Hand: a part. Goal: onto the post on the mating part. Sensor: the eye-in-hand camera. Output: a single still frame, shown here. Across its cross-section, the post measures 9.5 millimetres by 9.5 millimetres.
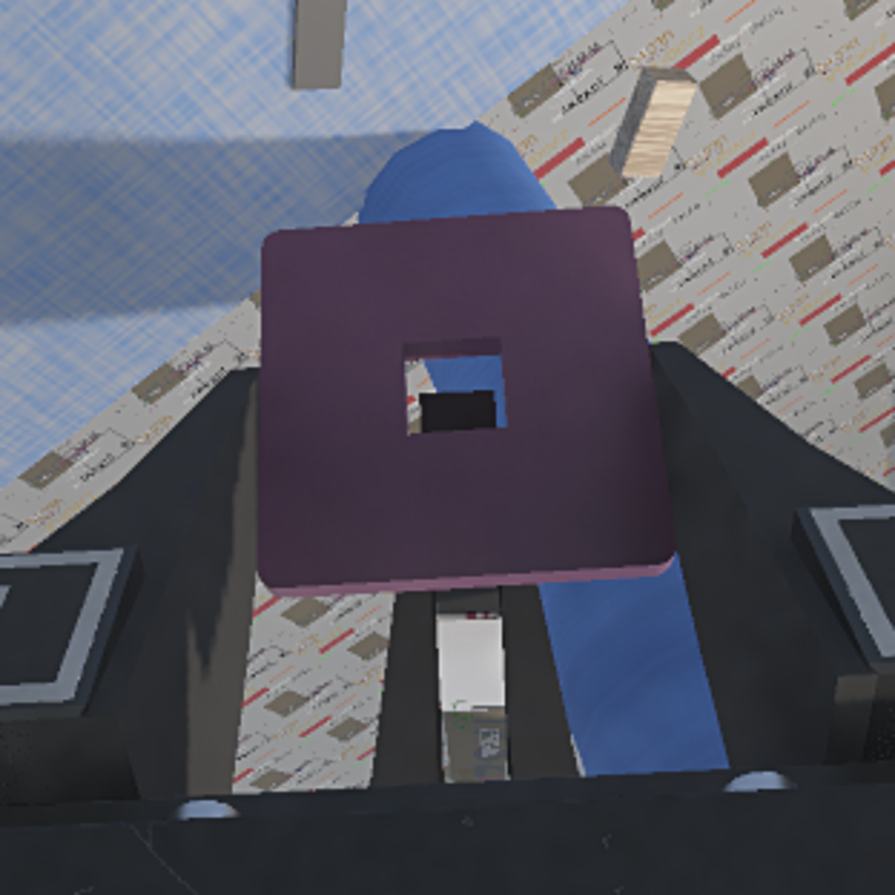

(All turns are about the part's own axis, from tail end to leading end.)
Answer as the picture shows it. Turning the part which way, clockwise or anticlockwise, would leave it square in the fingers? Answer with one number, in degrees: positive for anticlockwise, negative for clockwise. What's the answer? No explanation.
0
